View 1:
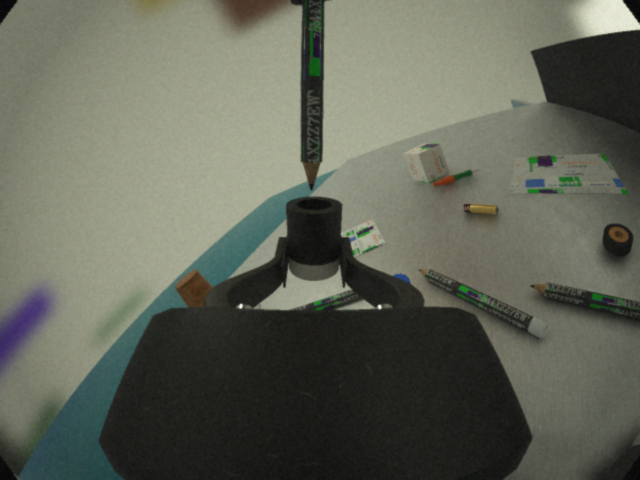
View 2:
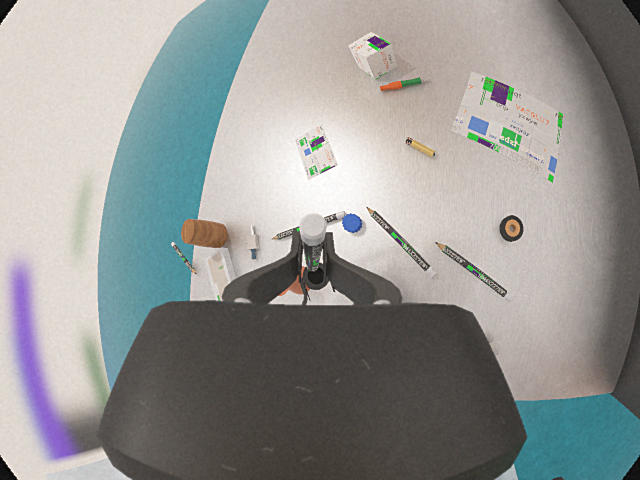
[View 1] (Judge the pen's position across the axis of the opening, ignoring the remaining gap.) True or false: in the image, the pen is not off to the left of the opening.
False
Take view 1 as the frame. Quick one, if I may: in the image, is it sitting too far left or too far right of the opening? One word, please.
left
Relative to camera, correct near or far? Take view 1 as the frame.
Near
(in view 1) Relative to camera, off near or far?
Far
